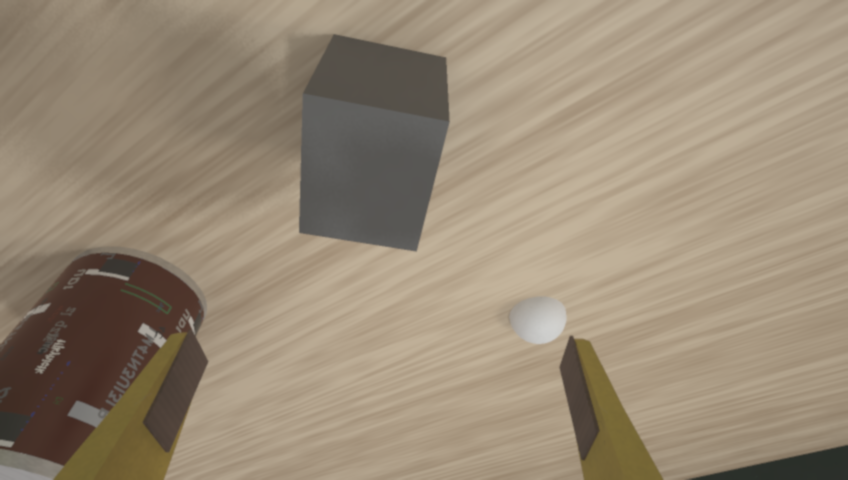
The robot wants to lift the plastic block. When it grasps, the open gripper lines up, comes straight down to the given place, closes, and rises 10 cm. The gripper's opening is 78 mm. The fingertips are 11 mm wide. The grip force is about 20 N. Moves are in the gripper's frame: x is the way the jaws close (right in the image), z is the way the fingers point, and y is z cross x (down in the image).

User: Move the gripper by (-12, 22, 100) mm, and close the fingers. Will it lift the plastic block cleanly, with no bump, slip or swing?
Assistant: Yes

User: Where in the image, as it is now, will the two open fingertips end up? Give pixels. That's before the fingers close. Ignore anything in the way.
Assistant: (281, 178) and (471, 180)

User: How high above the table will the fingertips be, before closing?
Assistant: 19 mm

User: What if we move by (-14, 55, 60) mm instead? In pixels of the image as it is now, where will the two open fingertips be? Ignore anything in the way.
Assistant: (269, 304) and (468, 307)
